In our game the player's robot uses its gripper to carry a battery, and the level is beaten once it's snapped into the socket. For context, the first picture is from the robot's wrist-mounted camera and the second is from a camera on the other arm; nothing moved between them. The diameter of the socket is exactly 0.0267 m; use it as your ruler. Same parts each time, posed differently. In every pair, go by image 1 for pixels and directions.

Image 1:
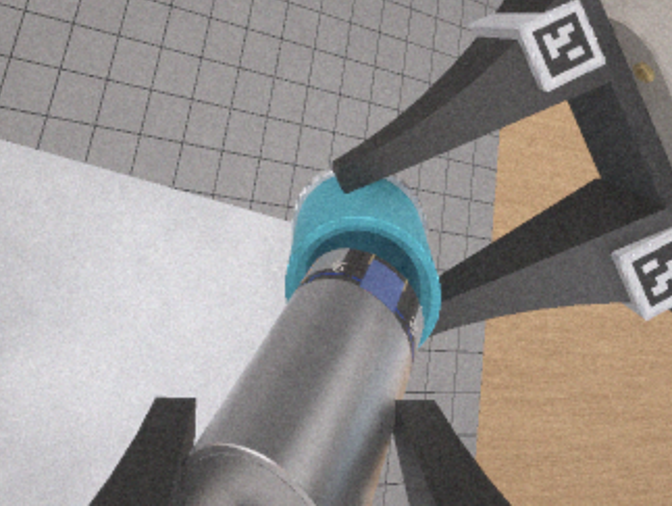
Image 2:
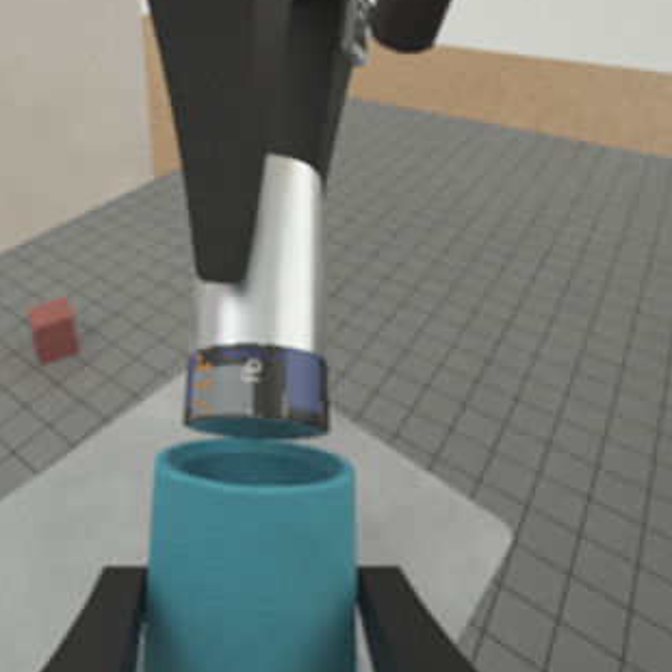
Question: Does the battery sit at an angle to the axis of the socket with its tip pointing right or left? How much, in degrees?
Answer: 18.5 deg right

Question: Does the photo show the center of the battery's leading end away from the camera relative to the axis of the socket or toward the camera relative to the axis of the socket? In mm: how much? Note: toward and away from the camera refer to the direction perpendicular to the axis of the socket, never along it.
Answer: 0 mm

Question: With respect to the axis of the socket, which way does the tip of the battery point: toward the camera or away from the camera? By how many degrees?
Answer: 6.3 deg toward

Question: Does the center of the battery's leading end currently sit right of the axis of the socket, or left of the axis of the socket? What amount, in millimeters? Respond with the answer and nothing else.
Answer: 0 mm

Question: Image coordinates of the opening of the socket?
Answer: [361, 293]

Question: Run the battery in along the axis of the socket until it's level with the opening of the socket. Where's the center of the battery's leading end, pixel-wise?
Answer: [361, 292]

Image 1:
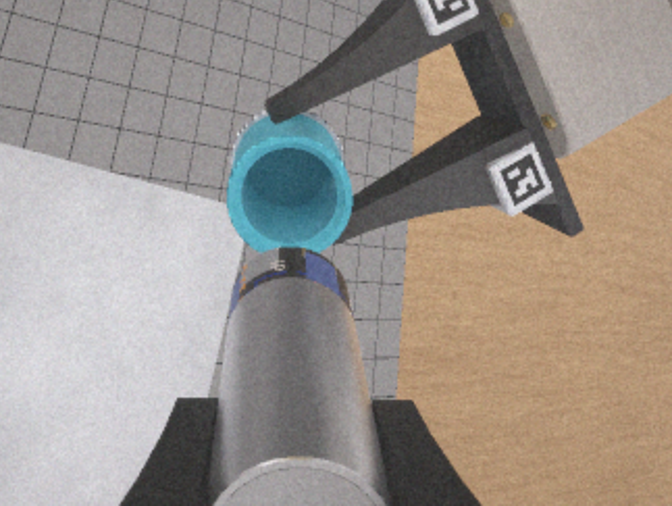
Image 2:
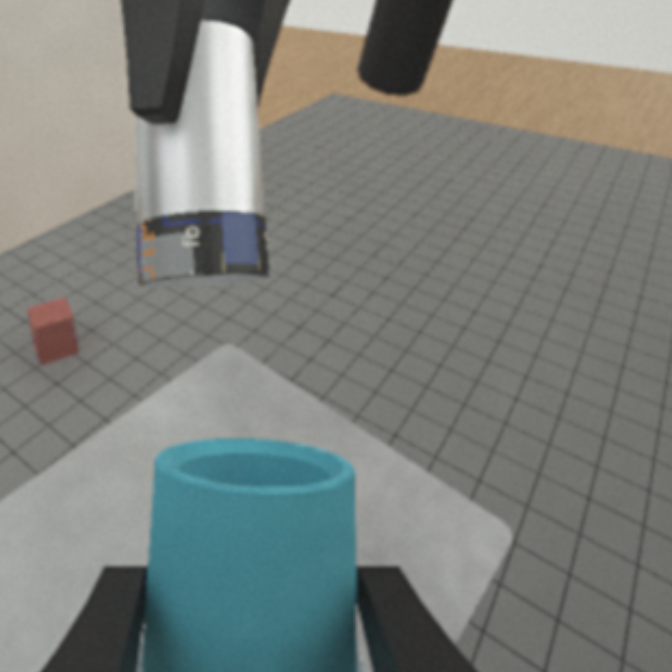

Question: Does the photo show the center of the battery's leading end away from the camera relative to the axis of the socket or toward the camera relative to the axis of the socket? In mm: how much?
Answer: 12 mm away

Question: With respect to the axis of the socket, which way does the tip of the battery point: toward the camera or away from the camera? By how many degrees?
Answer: 6.4 deg toward

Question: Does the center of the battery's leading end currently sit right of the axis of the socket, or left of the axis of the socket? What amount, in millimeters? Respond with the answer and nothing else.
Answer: 1 mm left

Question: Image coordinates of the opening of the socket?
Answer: [289, 198]

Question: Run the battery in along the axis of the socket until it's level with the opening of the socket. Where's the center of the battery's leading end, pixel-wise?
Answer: [287, 240]
